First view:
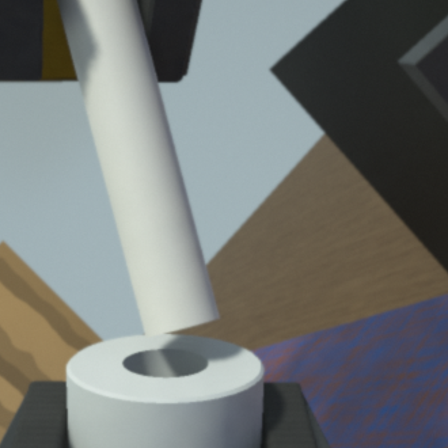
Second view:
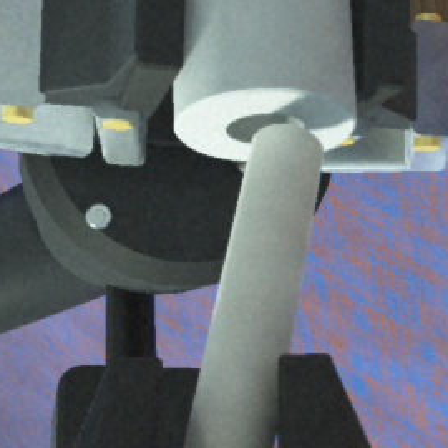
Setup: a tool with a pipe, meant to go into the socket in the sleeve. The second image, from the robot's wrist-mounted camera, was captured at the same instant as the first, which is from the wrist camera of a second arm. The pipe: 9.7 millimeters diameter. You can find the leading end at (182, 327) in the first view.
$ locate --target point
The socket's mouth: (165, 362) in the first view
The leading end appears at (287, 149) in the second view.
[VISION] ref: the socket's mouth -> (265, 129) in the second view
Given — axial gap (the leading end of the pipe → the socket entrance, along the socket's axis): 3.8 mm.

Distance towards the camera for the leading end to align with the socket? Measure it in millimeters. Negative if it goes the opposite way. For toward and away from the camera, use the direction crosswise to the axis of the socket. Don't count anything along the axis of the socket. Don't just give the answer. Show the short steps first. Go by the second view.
The second view: leading end at (287, 149), socket at (265, 129)
The first view: leading end at (182, 327), socket at (165, 362)
Let g be the gap along the axis, d the offset away from the second view's camera, and s the offset to the right in the second view
s ≈ 2.9 mm
In the second view it looks 2.6 mm out along the axis: 0.92 g + 0.39 d = 2.6
In the first view it looks 4.5 mm out along the axis: 0.94 g - 0.32 d + 0.09 s = 4.5
Solving: g = 3.8 mm, d = -2.2 mm
Answer: -2.2

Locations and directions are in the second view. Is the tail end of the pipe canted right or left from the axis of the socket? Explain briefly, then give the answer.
Leading end at (287, 149)
30 mm back along its center line: (249, 345)
If it were straight, that would be at (295, 374)
The difference has a component of 44.6 px left
At about 8.32 px/mm, that's 44.6 / 8.32 = 5.4 mm
Its tail end leans asin(5.4 / 30) = 10° that way, so its leading end points right
Answer: left

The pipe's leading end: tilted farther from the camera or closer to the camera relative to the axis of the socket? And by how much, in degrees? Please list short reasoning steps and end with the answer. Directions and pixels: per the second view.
If it were straight, the pipe would be seen about 68° from end-on
It's seen about 50° from end-on
Its tail end leans 68 - 50 = 18° closer to the camera, so its leading end points farther from the camera
Answer: 18° farther
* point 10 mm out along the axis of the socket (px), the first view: (165, 285)
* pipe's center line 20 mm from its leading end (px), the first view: (142, 175)
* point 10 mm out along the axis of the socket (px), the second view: (267, 199)
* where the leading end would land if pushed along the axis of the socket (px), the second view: (286, 122)
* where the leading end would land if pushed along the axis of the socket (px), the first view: (182, 355)

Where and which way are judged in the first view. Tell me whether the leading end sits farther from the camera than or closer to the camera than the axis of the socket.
farther

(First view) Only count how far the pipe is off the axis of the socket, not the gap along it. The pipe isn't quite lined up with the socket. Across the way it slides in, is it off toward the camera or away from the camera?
away

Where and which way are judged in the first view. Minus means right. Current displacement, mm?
-2.2 mm

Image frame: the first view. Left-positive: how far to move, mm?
2.2 mm
